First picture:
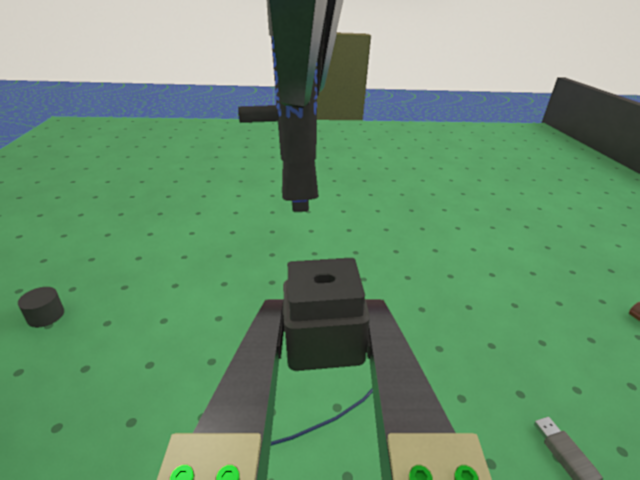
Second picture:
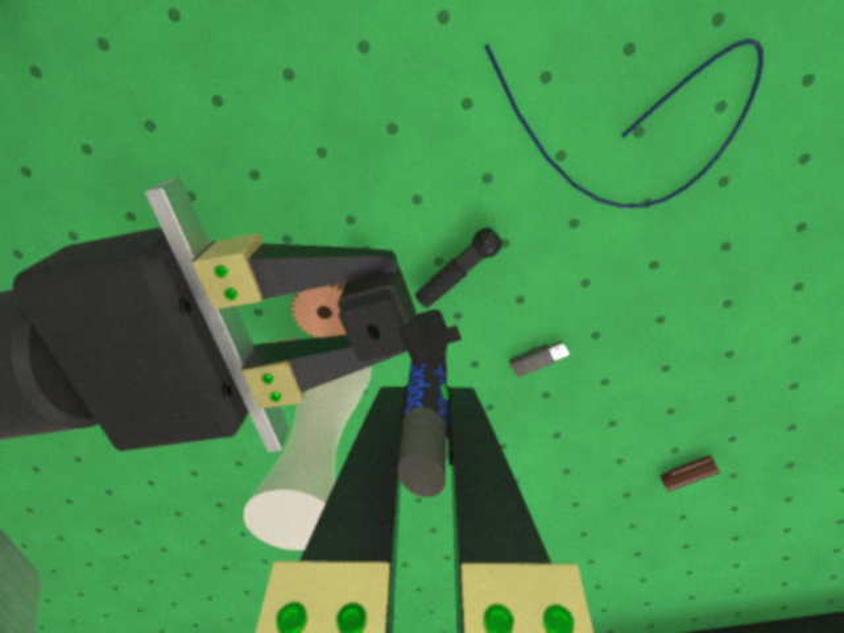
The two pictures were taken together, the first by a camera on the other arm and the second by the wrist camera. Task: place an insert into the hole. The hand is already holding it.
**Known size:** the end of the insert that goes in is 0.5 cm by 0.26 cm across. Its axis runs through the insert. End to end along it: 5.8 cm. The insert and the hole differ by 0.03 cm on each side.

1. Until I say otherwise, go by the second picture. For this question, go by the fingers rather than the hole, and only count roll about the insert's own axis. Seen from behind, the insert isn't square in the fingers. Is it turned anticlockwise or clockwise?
anticlockwise
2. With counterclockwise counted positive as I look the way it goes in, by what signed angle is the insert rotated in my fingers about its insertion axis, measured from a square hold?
20°
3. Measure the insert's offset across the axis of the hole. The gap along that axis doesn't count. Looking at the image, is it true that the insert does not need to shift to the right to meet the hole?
Yes
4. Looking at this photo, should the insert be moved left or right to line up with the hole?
It should be moved left.
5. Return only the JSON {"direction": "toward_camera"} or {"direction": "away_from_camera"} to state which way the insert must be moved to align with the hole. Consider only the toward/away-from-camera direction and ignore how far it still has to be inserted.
{"direction": "away_from_camera"}
